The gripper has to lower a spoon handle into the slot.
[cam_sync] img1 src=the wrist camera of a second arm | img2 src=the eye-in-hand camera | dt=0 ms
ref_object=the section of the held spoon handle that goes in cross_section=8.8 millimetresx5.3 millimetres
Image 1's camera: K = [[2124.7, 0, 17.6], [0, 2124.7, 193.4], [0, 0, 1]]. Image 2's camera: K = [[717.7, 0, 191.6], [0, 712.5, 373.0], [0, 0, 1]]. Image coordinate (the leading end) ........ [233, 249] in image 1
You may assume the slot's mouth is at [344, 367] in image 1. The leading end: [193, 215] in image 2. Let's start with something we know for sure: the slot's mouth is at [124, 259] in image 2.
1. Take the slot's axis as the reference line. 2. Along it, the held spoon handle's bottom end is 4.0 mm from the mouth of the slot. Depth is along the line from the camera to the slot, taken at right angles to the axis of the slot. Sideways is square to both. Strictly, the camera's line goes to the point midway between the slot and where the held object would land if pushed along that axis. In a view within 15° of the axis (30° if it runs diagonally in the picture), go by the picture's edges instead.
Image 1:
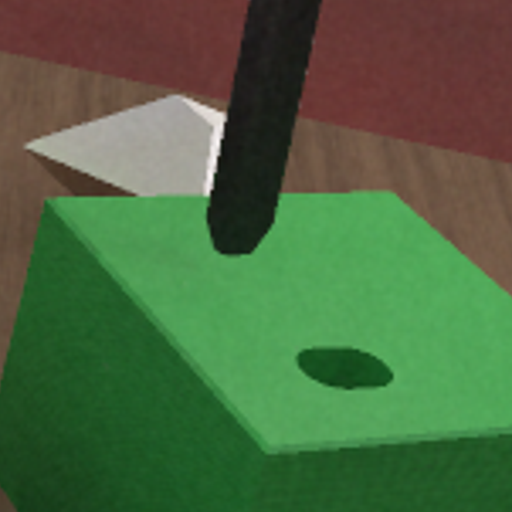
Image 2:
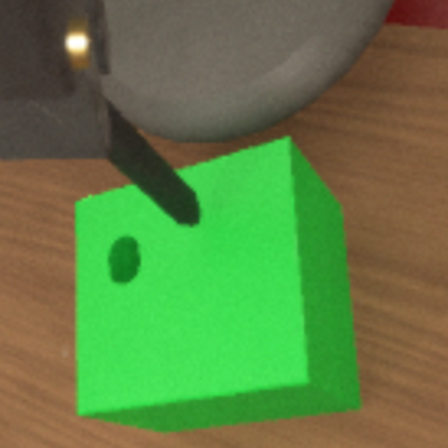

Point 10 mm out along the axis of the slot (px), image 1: [368, 294]
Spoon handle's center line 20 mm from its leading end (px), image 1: [264, 100]
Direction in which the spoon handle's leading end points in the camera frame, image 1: [-0.14, 0.89, 0.43]
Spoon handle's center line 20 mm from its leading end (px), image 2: [149, 171]
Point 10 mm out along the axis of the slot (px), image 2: [99, 246]
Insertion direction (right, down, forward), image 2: [0.47, 0.17, 0.87]
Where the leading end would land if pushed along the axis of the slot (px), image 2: [202, 222]
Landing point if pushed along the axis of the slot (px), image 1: [225, 277]
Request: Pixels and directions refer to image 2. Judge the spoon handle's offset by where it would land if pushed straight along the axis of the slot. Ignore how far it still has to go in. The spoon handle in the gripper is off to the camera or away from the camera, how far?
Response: To the camera, 12.8 mm.
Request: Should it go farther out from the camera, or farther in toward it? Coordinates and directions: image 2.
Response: Farther out from the camera, 12.8 mm.
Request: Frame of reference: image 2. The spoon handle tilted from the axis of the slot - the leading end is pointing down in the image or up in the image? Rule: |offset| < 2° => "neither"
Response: Down
